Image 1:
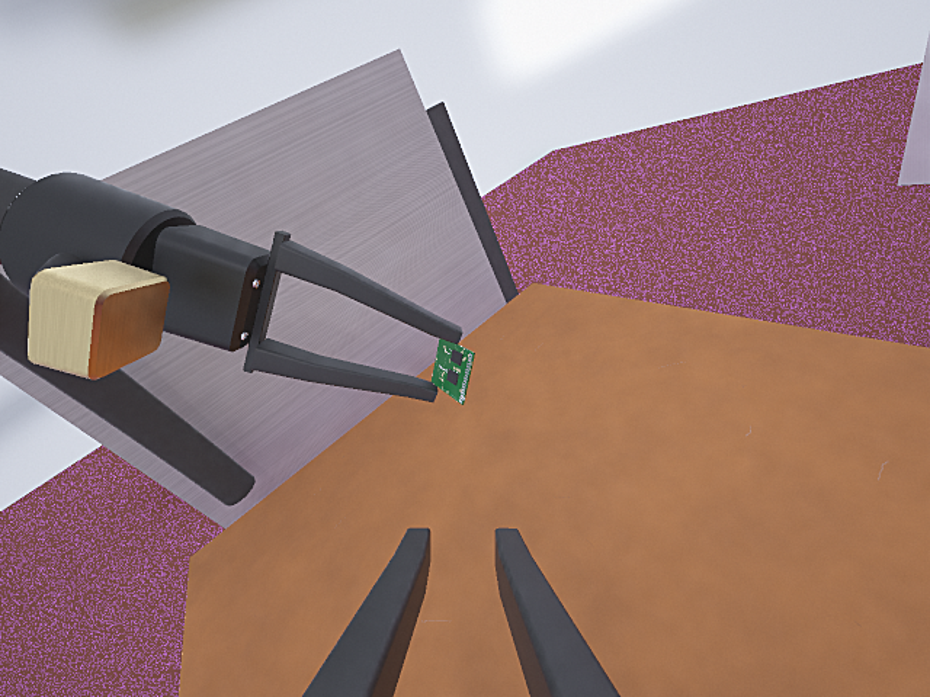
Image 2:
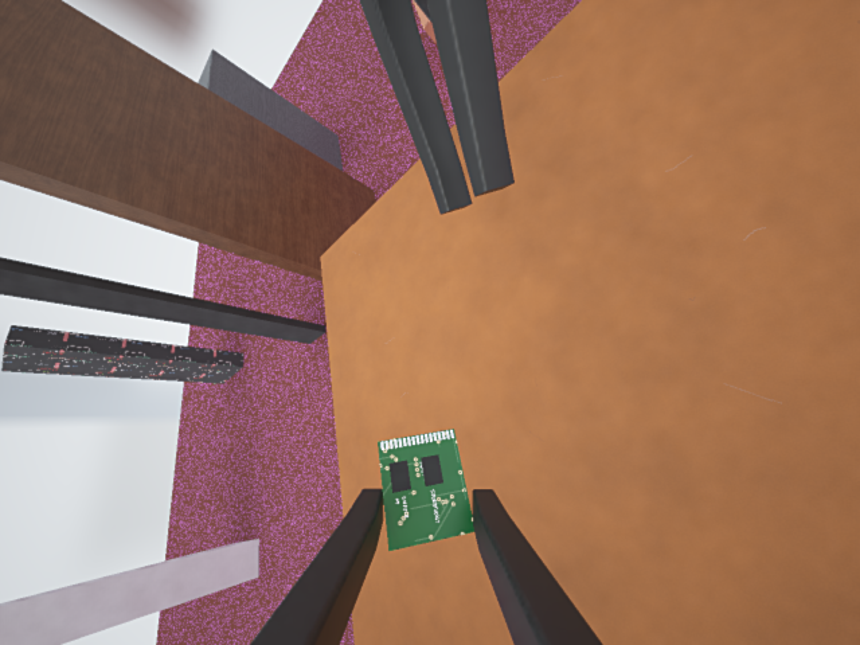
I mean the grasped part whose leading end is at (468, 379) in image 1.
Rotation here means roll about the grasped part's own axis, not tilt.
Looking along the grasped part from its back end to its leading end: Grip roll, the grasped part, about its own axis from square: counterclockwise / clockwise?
Clockwise
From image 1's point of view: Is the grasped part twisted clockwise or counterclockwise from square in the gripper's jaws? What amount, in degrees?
Counterclockwise, 5 deg
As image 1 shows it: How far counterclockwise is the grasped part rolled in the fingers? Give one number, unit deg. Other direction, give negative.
5
